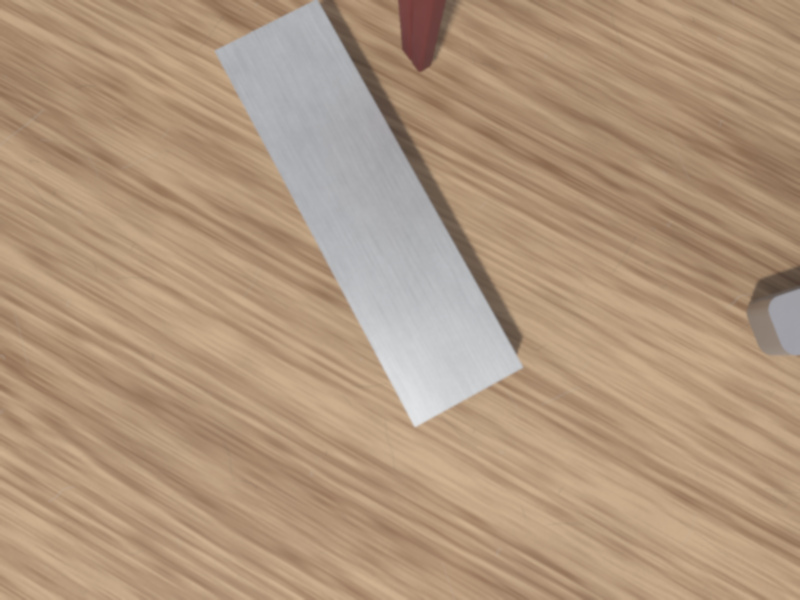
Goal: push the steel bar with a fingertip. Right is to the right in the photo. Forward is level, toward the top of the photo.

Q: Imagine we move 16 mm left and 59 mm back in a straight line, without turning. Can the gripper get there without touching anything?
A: No
